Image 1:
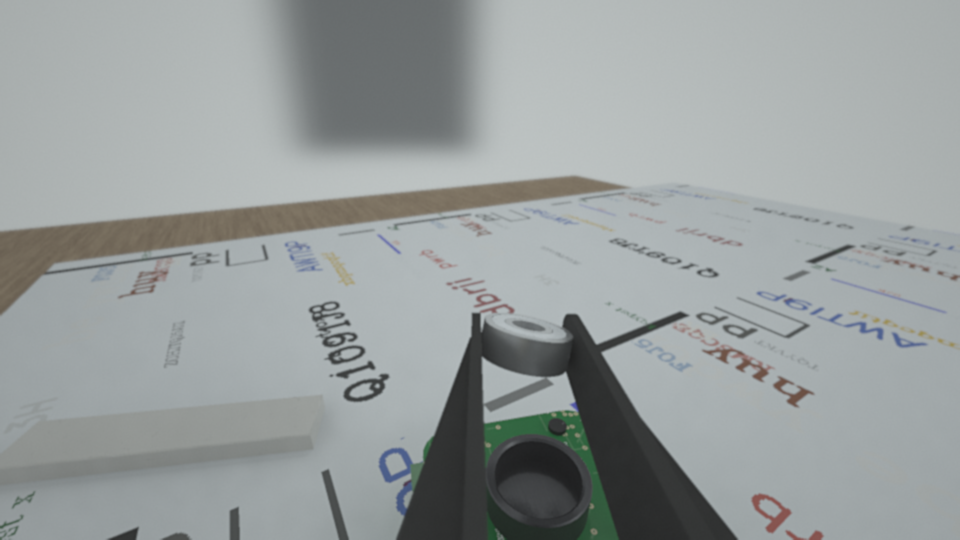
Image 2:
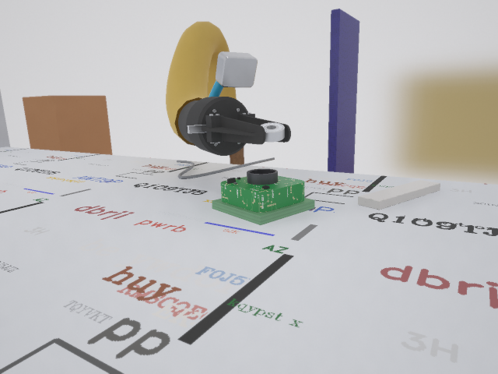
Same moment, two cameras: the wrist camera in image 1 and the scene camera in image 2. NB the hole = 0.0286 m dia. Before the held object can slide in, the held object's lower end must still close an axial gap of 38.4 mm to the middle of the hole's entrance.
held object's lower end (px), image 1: (521, 358)
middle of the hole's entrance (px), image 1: (538, 474)
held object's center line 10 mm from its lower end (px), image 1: (528, 327)
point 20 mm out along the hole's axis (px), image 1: (543, 427)
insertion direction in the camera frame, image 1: [-0.02, 0.92, 0.39]
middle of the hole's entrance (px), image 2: (262, 171)
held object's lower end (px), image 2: (271, 136)
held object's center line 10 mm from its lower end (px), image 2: (271, 127)
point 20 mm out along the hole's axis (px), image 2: (261, 153)
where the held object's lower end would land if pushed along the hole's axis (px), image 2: (272, 172)
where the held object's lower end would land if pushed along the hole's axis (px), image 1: (515, 448)
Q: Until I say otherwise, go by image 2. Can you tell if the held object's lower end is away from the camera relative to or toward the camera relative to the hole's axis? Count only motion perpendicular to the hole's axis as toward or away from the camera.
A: toward
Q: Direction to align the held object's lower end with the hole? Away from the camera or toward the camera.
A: away
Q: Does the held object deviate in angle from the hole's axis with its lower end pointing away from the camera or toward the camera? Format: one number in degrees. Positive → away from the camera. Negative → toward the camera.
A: 19
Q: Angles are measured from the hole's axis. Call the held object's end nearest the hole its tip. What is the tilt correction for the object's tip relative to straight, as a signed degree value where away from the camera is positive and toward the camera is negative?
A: -19°
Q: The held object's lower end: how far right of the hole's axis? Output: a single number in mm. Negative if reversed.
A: 11
